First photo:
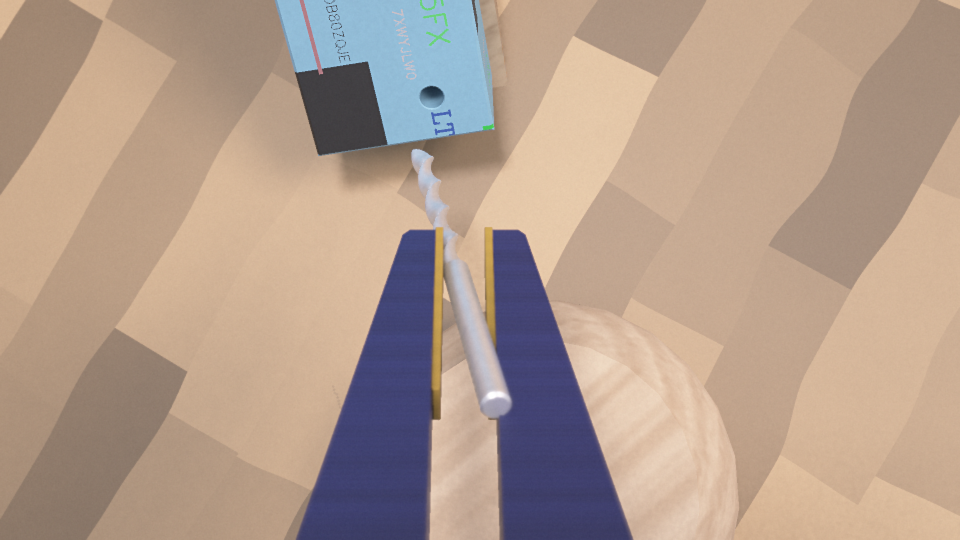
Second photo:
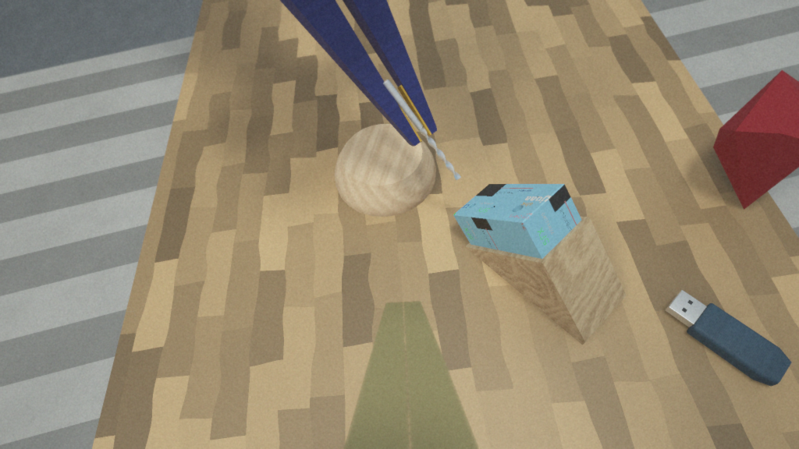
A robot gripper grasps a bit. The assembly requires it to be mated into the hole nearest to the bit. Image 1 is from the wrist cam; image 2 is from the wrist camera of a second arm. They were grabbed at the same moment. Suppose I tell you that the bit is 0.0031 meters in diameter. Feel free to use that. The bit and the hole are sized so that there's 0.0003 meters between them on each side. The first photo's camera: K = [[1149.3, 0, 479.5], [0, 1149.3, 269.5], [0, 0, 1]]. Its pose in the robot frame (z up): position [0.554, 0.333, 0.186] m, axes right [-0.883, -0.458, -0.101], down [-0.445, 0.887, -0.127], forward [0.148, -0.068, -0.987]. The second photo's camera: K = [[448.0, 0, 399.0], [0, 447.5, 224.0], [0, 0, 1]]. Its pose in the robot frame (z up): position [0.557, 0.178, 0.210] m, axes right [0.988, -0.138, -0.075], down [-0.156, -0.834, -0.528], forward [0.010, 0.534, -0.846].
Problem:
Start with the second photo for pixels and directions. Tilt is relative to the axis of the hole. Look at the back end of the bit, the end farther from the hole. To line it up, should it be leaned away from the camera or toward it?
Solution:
Away
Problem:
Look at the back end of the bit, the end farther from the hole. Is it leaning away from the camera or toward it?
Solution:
Toward it
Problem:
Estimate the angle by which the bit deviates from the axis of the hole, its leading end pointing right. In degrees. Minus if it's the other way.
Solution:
6
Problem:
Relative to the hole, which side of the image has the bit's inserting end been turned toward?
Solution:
Right
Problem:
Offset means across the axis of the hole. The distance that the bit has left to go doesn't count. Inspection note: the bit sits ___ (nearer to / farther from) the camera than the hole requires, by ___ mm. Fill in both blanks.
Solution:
Farther from, 1 mm
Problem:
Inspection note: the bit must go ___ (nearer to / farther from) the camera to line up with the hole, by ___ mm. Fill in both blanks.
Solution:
Nearer to, 1 mm
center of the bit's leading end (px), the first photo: (421, 155)
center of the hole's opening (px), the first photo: (431, 97)
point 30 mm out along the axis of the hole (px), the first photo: (426, 203)
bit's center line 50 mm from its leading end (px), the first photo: (480, 353)
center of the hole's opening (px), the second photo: (472, 205)
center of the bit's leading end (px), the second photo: (458, 178)
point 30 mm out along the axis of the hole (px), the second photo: (443, 155)
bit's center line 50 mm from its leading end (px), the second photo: (398, 97)
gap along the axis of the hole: 16 mm
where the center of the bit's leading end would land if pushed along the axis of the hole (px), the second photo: (473, 203)
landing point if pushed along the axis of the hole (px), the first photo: (424, 104)
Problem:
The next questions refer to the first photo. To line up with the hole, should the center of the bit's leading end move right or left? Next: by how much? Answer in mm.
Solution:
right, 1 mm
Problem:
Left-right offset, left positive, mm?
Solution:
1 mm
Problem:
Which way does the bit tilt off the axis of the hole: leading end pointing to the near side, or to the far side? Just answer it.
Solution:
far side
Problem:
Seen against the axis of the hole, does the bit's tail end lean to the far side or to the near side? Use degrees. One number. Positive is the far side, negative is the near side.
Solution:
-6
